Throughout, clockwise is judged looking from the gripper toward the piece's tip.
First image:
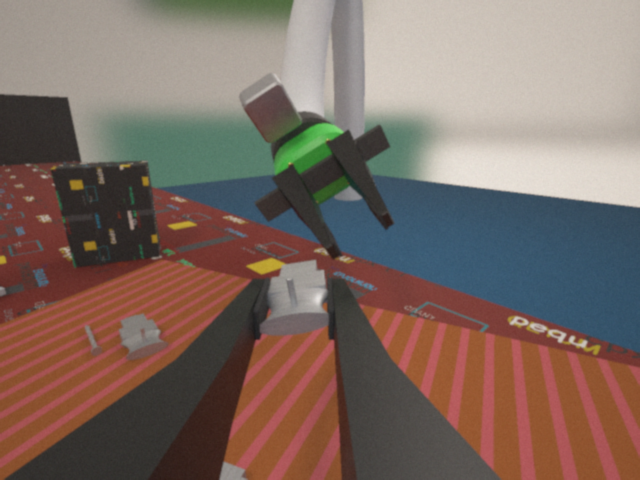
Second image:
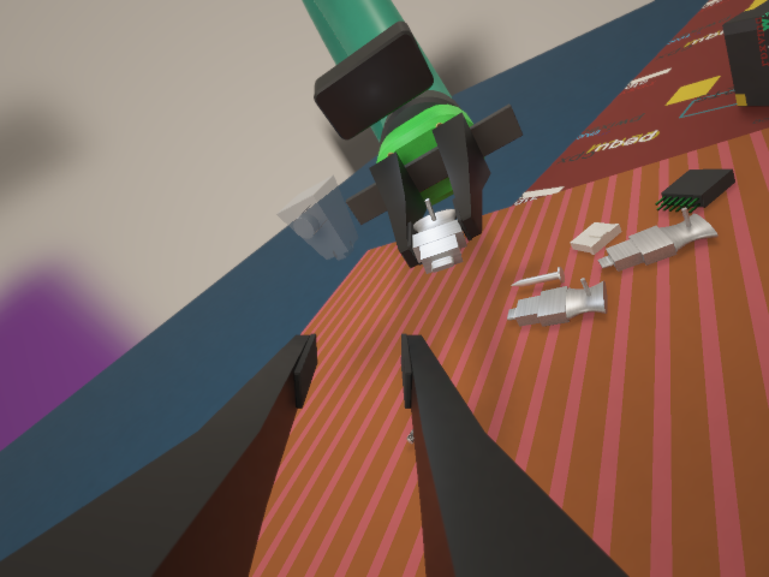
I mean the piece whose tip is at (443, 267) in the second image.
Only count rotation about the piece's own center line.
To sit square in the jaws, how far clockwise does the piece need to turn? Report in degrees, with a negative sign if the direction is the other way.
+9
